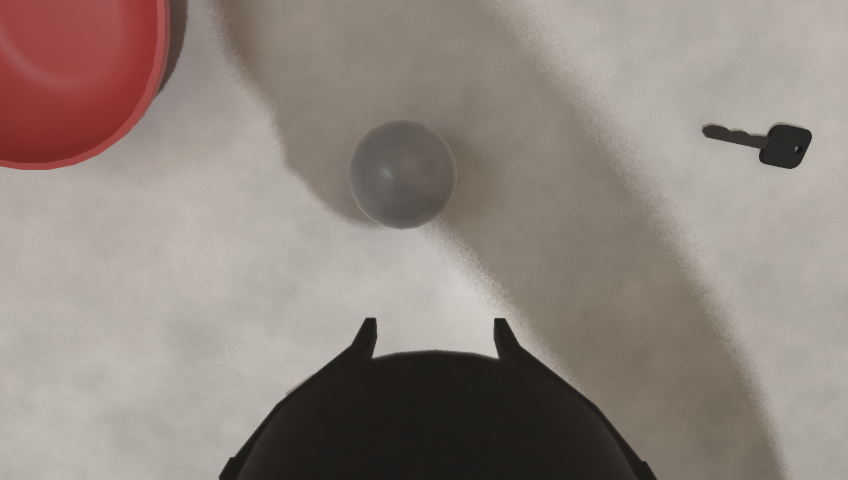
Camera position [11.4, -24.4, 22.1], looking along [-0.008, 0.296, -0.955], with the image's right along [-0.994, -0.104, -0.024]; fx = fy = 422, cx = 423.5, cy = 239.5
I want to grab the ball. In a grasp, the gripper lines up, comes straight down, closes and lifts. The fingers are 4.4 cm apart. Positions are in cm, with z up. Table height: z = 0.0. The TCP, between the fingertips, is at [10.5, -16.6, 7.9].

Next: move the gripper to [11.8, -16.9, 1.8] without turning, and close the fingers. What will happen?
The fingers miss it, and close on air.
